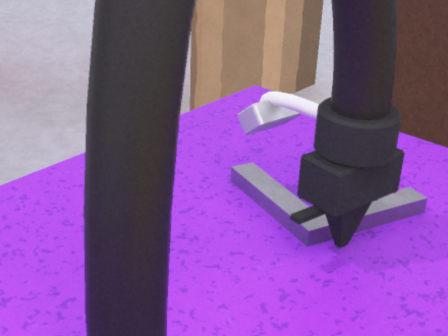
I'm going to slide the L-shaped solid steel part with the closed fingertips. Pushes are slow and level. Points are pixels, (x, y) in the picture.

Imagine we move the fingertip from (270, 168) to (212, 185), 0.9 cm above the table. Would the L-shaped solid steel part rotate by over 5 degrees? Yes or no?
Yes
